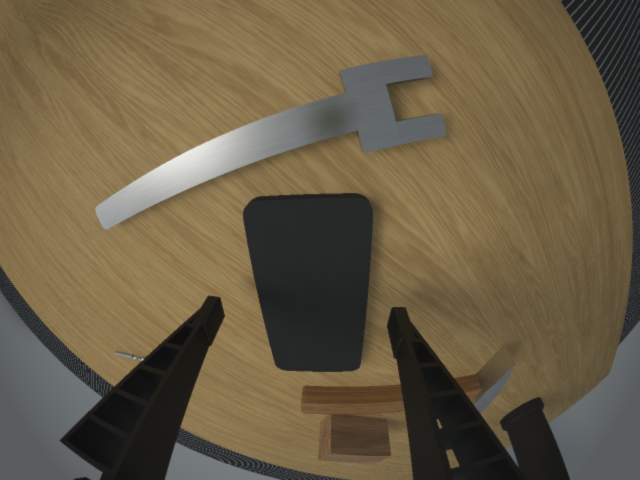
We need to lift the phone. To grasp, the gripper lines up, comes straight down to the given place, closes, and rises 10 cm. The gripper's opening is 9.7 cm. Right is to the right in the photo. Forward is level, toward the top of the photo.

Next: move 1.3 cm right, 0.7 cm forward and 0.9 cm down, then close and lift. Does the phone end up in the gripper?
No.

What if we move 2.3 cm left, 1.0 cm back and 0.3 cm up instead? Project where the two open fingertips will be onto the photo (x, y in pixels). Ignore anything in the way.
(192, 318) and (348, 333)

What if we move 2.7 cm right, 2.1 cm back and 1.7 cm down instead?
(275, 315) and (417, 319)

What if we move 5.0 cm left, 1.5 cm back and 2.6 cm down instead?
(180, 293) and (305, 306)

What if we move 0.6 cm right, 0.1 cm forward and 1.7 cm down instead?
(239, 288) and (393, 296)
